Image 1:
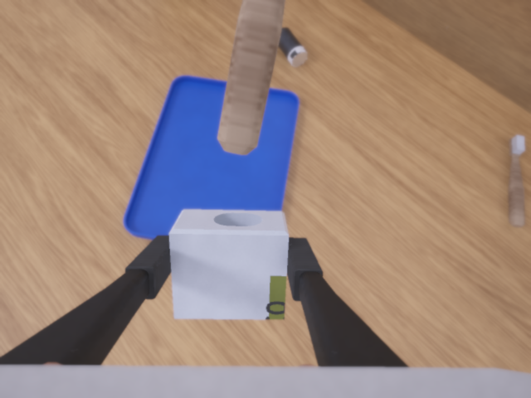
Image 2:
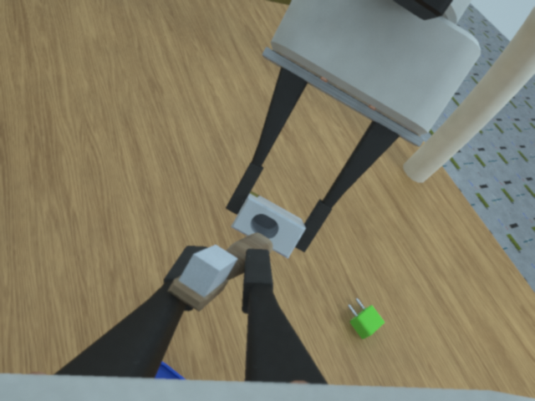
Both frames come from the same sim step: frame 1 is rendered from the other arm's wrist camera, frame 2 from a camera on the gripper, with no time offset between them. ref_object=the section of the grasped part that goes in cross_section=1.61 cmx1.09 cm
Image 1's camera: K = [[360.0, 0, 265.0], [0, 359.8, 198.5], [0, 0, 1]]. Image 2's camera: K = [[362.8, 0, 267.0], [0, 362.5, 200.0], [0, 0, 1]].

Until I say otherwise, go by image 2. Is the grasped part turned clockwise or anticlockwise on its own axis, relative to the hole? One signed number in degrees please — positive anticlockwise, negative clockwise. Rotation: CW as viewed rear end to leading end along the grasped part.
-1

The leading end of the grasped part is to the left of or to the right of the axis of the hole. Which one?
left

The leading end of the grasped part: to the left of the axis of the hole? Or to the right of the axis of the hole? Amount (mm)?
1 mm left

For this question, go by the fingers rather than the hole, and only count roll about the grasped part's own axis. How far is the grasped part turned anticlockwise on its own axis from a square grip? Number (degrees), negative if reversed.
-27

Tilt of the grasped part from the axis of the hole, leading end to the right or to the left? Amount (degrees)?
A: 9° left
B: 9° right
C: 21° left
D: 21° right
B

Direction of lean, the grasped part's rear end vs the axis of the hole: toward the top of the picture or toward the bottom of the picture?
up

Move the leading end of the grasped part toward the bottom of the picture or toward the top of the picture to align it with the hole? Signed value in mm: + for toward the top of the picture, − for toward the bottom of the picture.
5

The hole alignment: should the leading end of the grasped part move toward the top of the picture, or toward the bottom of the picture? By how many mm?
5 mm up
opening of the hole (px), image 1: (238, 219)
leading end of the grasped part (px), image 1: (235, 151)
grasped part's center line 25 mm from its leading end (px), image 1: (247, 88)
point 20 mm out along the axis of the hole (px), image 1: (238, 171)
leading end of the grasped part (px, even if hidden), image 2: (261, 243)
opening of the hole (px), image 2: (264, 226)
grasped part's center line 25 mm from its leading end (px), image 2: (253, 249)
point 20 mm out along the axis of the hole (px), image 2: (263, 232)
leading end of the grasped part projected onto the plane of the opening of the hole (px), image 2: (262, 233)
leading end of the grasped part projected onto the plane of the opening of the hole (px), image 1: (235, 214)

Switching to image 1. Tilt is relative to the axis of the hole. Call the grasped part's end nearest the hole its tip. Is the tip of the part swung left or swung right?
It's swung left.
